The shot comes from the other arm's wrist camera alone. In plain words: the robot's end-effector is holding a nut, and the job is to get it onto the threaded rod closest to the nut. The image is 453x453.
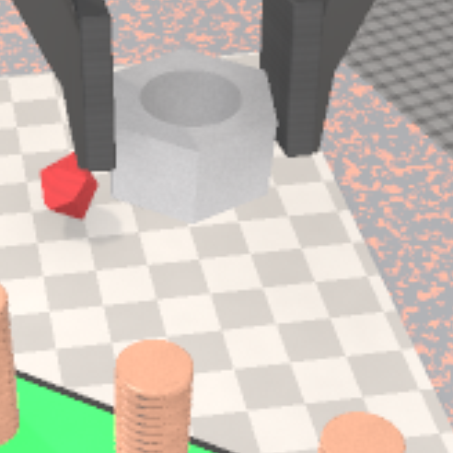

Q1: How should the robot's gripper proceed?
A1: Shift the nut 5 mm to the left and 3 mm toward the viewer. Then slide it straight on.

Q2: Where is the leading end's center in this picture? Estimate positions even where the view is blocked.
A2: x=185, y=169

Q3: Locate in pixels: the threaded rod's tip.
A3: x=154, y=364

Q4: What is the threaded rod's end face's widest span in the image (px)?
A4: 74

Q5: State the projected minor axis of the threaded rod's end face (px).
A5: 52

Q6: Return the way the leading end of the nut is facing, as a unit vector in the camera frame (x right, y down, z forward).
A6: [0.01, 0.64, 0.77]

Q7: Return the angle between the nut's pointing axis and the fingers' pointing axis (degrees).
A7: 15

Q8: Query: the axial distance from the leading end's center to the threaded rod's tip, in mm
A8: 54

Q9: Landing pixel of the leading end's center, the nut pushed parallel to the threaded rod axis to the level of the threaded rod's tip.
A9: x=176, y=355

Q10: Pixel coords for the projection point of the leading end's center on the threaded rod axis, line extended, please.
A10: x=160, y=179

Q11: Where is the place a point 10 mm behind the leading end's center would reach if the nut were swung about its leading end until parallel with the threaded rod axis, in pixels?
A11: x=188, y=128

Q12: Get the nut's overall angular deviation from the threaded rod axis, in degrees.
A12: 1
